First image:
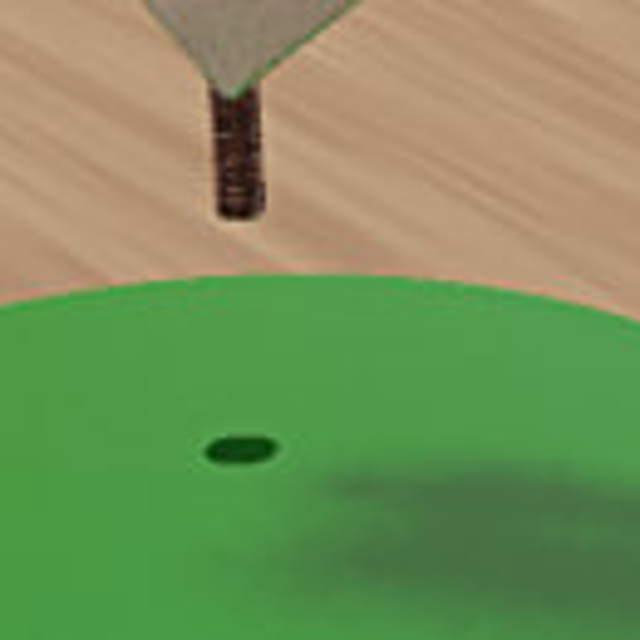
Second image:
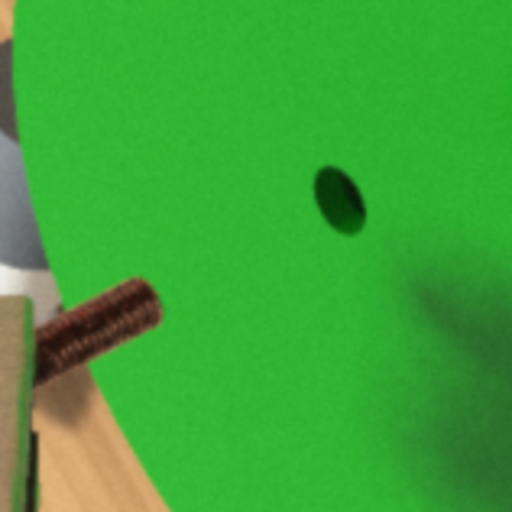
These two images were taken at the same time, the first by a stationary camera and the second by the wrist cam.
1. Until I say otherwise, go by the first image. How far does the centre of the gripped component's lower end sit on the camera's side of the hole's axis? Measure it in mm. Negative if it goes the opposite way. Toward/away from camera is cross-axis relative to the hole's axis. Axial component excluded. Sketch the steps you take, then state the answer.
The first image: tip at x=240, y=213, hole at x=241, y=450
The second image: tip at x=146, y=300, hole at x=339, y=201
Let g be the gap along the axis, d the offset away from the first image's camera, and s the offset to the right in the first image
s ≈ 0.5 mm
In the first image it looks 13.3 mm out along the axis: 0.91 g + 0.42 d = 13.3
In the second image it looks 0.0 mm across the axis (down is positive): -0.92 d + 0.4 s = 0.0
Solving: g = 14.5 mm, d = 0.2 mm
Answer: -0.2

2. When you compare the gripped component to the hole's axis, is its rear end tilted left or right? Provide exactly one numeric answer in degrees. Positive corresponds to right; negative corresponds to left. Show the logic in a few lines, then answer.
Tip at x=240, y=213
10 mm back along its center line: x=231, y=46
If it were straight, that would be at x=232, y=46
The difference has a component of 1.8 px left
At about 18.66 px/mm, that's 1.8 / 18.66 = 0.1 mm
Its rear end leans asin(0.1 / 10) = 1° that way, so its tip points right
Answer: -1

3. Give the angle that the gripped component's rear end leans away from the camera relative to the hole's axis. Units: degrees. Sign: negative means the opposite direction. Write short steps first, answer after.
If it were straight, the gripped component would be seen about 68° from end-on
It's seen about 68° from end-on
Its rear end leans 68 - 68 = 0°
Answer: 0

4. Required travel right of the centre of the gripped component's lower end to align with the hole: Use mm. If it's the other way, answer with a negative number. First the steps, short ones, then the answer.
Tip at x=240, y=213, hole at x=241, y=450
Gap along the axis ≈ 14.6 mm
Pushed straight in, it lands at x=250, y=447
Its miss has a component of 9.3 px right
Scale that way ≈ 17.91 px/mm
Offset = 9.3 / 17.91 = 0.5 mm
Answer: -0.5
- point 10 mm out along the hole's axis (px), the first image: x=234, y=290
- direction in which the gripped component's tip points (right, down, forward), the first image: [-0.05, 0.93, 0.37]
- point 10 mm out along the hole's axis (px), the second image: x=207, y=270
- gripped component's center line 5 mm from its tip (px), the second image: x=72, y=339
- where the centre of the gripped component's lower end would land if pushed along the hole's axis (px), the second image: x=344, y=197
